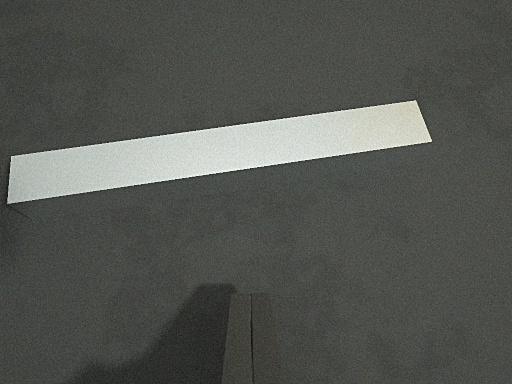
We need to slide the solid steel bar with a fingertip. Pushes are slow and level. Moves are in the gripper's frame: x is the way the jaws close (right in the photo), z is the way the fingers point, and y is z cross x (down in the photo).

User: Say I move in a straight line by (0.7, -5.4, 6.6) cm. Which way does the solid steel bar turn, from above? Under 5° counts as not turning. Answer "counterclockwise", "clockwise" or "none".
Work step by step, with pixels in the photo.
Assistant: The push goes from (250, 318) to (262, 110).
In the photo, it goes mostly up.
The center of mass is at (226, 160). Projected to the push's height, it's at (225, 156).
The push's line passes right of the center of mass.
Pushing up, right of the center of mass, turns it counterclockwise.
Answer: counterclockwise

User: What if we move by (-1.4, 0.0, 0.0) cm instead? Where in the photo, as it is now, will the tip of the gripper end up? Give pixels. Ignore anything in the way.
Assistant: (210, 319)

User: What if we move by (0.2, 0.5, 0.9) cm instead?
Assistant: (255, 310)
